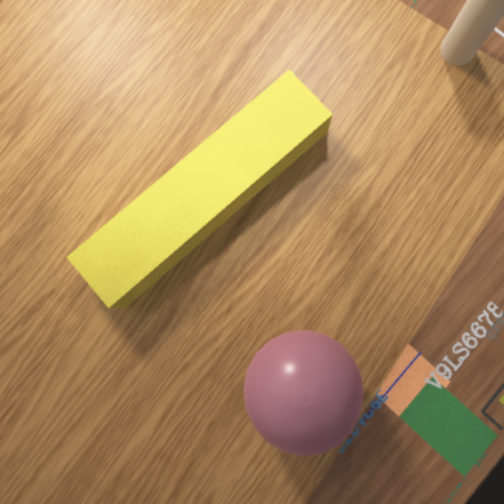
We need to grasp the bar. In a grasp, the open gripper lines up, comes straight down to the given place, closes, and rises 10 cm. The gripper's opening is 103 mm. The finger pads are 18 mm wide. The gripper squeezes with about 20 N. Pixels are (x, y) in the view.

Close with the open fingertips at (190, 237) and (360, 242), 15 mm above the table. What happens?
A finger hits the bar on the way in.
